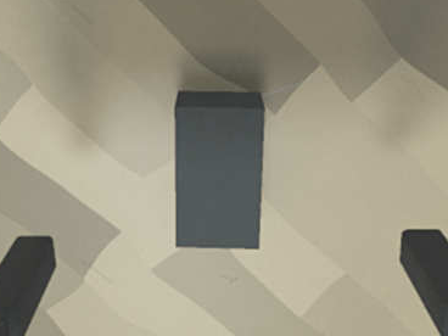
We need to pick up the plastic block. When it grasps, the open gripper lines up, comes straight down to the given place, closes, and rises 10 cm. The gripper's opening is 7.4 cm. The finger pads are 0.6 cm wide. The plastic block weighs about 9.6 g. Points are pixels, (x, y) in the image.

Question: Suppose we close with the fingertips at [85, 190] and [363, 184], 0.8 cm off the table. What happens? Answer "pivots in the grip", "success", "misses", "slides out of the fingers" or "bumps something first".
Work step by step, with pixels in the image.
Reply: Way in: clear.
The fingers overlap it by 0.4 cm from their tips.
Width at the pads: 2.2 cm
Once gripped, the pads press on it head-on.
Weight: about 9.6 g
Center of mass: [218, 169], 0.4 cm horizontally from the middle of where it's gripped
The pads can hold that.
Answer: success
